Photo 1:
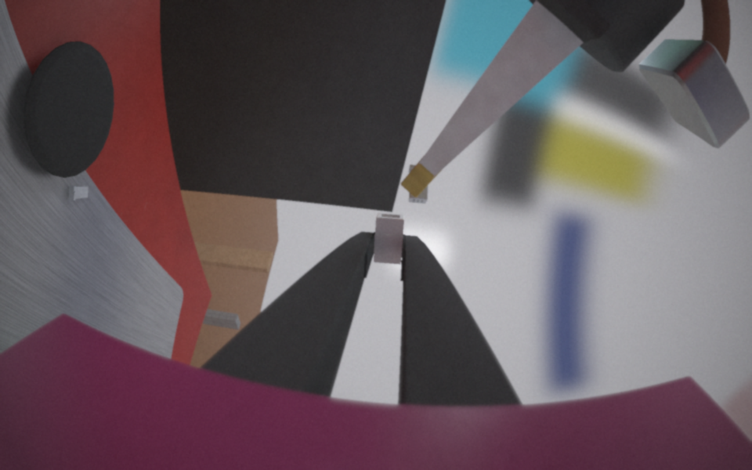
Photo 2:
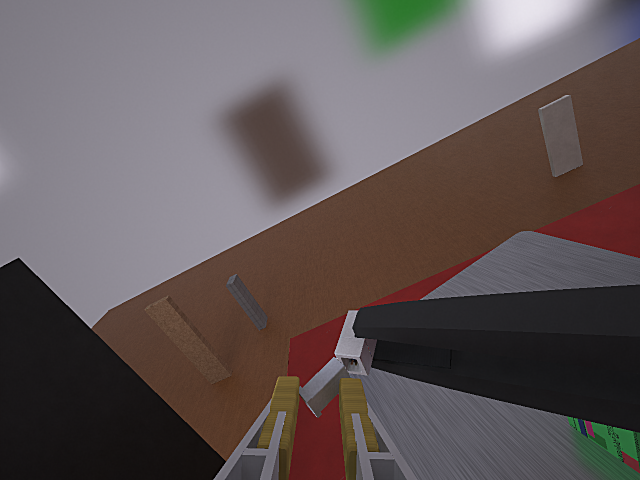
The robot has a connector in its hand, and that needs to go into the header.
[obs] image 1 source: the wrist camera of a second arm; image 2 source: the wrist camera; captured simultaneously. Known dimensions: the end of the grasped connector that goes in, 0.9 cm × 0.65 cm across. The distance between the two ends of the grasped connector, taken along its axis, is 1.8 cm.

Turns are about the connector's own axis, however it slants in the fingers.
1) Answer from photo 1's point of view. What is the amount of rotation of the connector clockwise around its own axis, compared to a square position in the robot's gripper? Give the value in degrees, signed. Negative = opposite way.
32
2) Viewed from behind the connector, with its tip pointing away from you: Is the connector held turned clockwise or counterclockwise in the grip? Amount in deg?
32° counterclockwise
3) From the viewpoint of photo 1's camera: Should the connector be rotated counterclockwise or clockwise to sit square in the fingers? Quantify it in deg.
32° counterclockwise
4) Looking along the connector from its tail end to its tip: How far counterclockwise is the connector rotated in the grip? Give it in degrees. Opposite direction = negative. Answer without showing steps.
32
